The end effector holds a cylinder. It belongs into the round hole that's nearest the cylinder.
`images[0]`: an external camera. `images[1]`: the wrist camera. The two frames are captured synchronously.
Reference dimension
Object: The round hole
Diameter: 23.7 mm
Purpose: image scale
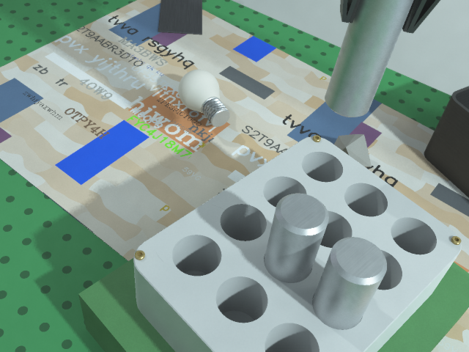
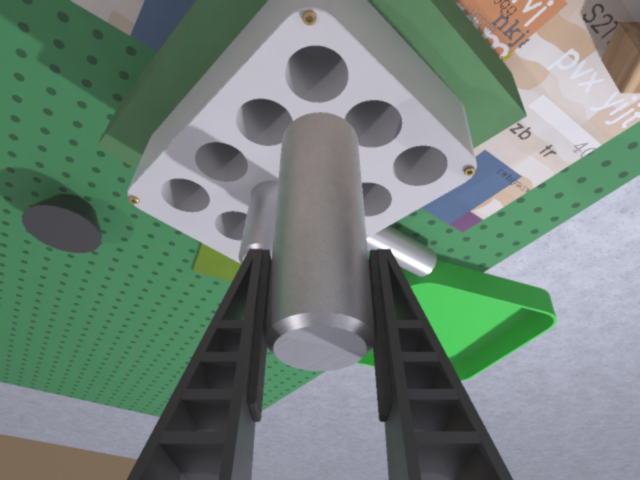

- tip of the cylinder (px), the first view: (345, 105)
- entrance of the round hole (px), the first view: (322, 166)
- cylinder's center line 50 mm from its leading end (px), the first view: (378, 17)
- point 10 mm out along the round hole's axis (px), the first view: (326, 154)
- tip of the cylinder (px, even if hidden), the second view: (319, 141)
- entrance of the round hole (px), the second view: (316, 75)
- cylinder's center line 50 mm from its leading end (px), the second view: (319, 270)
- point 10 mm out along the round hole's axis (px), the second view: (315, 91)
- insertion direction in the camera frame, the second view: [0.06, -0.78, 0.62]
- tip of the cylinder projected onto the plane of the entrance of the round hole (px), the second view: (326, 66)
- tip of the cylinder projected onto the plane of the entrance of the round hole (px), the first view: (328, 162)

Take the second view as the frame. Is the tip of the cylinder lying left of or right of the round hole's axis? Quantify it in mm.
right, 3.2 mm

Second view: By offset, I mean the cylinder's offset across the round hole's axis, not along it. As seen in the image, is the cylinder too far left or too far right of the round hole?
Too far right

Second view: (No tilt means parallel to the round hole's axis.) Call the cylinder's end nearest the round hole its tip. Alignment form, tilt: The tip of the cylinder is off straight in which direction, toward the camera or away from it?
The tip is off straight by 2.8° away from the camera.

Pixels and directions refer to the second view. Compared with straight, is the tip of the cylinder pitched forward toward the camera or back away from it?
The tip is pitched back away from the camera.

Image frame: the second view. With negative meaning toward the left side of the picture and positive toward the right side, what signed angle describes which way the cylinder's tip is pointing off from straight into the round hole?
-3.0°

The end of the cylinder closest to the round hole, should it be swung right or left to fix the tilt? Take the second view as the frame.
It should be swung right.

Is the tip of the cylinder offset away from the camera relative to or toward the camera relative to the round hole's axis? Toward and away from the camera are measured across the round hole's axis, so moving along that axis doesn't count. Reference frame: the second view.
toward

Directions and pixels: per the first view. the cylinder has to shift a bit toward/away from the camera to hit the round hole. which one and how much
toward, 4.8 mm

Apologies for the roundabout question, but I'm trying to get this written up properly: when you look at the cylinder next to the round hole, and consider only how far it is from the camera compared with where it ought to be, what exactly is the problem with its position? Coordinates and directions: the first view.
It's too far from the camera
